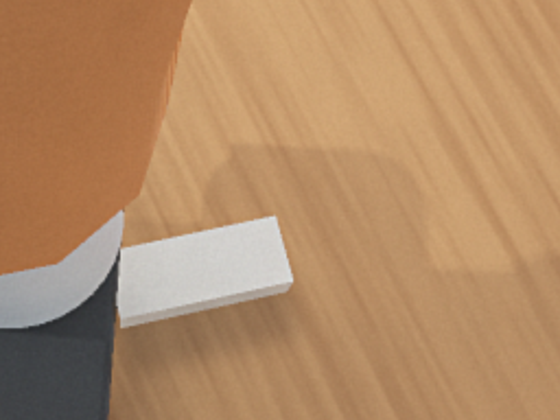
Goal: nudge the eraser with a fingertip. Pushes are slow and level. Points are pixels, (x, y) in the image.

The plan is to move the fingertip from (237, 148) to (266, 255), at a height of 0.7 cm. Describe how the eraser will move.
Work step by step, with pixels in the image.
In the image, it goes mostly down.
The center of mass is at (197, 272).
The push's line passes right of the center of mass.
Pushing down, right of the center of mass, turns it clockwise.
Answer: It slides, and turns clockwise by about 35° (seen from above).
